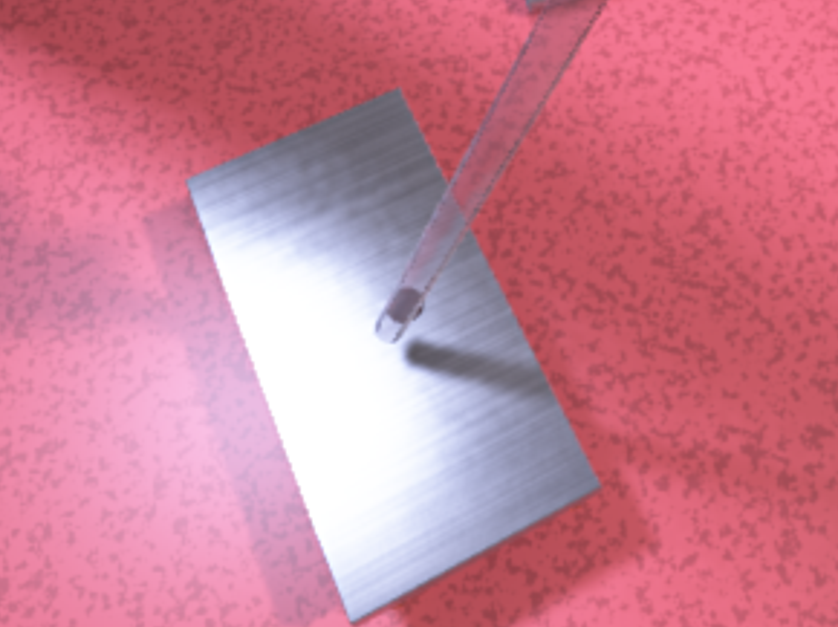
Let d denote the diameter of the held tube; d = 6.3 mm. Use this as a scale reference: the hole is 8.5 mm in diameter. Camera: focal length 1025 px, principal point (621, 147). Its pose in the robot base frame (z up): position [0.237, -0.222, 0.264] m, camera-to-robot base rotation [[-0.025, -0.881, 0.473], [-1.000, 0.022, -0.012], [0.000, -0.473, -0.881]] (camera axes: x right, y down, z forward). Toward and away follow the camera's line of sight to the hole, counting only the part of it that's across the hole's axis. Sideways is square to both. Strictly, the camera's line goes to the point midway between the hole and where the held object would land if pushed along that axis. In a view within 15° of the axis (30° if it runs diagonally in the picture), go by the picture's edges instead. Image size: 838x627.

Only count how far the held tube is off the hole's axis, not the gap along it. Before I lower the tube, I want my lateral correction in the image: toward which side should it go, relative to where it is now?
The right.
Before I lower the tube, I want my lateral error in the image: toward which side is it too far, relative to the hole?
The left.
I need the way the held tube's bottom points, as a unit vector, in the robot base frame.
[-0.02, 0.37, -0.93]
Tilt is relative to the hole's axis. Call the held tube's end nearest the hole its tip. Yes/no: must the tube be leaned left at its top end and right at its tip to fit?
yes
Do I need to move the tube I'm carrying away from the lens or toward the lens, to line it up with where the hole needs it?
I need to move it away from the lens.
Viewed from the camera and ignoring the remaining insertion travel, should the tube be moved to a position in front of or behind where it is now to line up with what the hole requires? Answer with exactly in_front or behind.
behind
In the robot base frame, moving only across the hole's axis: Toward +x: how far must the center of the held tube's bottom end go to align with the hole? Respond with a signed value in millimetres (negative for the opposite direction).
8.7
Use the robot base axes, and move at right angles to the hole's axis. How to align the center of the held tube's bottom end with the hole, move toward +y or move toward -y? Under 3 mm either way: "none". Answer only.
none
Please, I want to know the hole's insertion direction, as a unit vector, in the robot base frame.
[0.00, 0.00, -1.00]
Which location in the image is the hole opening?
(404, 305)
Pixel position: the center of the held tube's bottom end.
(389, 329)
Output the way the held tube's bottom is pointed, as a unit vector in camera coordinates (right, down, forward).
[-0.37, 0.46, 0.81]
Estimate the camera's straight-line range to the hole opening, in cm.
23.5 cm
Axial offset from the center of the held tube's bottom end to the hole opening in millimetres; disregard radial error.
9.4 mm
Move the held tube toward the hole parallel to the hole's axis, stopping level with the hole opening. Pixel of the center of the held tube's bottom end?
(397, 343)
